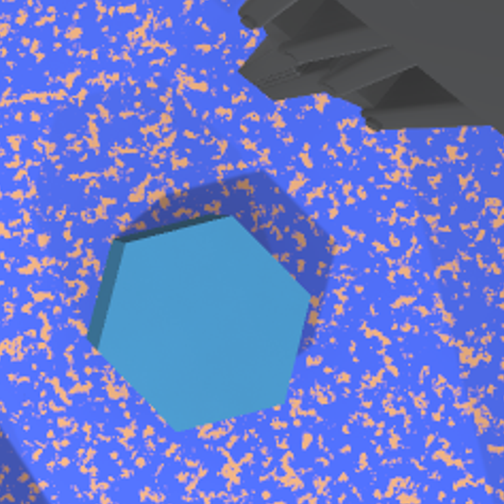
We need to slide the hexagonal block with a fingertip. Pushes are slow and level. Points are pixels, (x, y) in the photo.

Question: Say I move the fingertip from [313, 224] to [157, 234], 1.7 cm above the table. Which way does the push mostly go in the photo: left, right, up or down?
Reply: left

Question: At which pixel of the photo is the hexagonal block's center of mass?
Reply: [194, 317]

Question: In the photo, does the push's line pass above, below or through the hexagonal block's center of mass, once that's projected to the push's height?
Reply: Above it

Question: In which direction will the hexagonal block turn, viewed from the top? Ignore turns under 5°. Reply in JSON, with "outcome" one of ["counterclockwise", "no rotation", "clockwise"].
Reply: {"outcome": "counterclockwise"}
